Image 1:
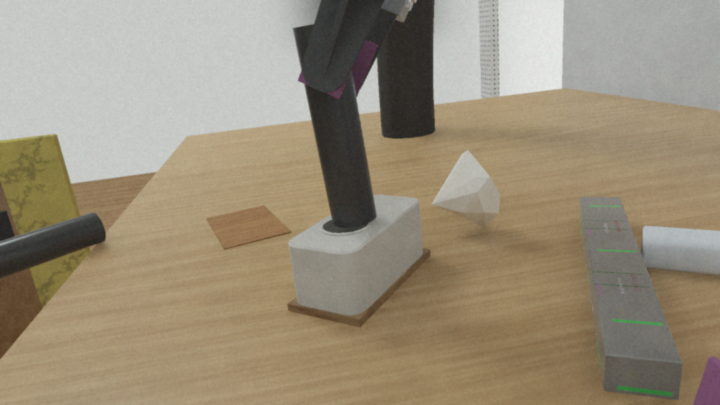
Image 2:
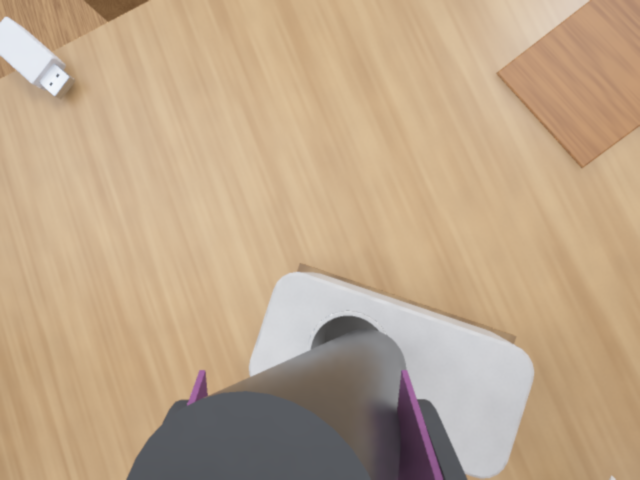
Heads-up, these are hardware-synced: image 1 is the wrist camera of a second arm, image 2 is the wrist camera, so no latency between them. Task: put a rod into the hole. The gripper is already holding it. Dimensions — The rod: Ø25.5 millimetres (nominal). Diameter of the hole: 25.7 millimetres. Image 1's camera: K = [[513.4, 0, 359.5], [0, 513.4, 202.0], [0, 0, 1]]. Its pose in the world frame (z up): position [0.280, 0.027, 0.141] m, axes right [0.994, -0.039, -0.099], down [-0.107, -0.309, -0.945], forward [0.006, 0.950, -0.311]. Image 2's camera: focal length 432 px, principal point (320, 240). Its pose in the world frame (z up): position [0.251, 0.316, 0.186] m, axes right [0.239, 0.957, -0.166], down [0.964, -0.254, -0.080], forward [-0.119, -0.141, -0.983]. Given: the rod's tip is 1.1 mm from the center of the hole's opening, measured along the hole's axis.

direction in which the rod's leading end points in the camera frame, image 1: [0.17, 0.93, 0.33]
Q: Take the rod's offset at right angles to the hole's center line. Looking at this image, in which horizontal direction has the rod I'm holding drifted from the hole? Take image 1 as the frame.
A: To the right.
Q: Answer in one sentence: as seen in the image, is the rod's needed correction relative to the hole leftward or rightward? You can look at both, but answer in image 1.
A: Its needed correction is leftward.
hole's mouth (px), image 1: (345, 224)
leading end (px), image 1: (354, 218)
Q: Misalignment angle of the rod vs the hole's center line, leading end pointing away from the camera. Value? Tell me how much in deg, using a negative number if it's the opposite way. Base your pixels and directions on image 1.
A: 1
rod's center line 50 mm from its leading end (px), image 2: (342, 402)
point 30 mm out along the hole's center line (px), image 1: (339, 172)
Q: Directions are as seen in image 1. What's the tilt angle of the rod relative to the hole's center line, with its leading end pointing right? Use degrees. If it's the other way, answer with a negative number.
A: 4
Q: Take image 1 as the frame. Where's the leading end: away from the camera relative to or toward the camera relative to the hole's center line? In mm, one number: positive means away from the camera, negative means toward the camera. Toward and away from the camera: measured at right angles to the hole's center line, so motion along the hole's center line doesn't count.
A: 5
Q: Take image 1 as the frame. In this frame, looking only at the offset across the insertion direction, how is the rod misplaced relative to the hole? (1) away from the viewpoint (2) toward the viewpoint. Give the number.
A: 1
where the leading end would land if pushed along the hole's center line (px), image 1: (354, 220)
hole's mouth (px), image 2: (348, 354)
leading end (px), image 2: (366, 368)
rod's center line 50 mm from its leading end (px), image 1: (338, 132)
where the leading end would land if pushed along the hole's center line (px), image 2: (366, 367)
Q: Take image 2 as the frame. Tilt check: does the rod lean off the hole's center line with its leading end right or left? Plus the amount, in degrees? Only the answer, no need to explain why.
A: right, 2 degrees
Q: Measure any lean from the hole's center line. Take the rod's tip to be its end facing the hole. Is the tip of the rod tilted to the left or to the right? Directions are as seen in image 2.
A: The tip is tilted to the right.
